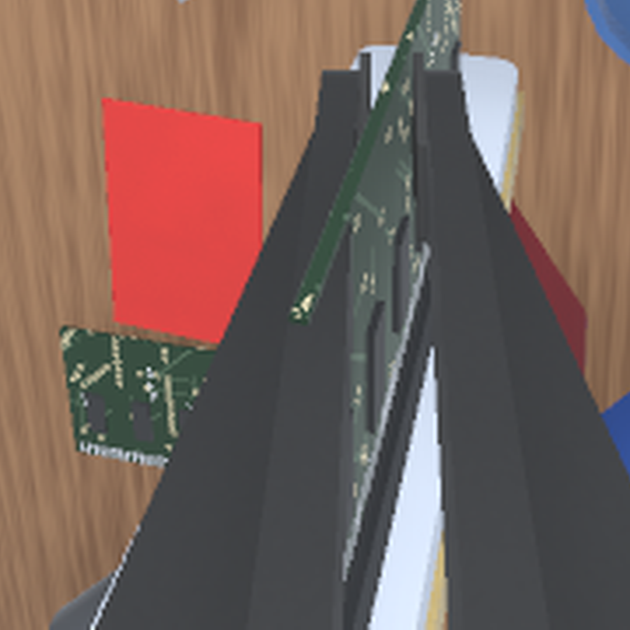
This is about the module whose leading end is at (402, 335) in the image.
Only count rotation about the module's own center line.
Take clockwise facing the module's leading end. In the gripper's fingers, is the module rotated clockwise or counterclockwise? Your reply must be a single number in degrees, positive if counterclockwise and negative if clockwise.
+12
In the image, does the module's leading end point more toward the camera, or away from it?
away
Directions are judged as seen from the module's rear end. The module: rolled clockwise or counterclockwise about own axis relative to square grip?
clockwise
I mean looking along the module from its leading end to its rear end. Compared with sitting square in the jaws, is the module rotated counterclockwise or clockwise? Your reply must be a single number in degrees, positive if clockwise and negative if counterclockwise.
-12
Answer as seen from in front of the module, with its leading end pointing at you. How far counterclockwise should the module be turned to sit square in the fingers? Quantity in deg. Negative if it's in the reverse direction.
-12
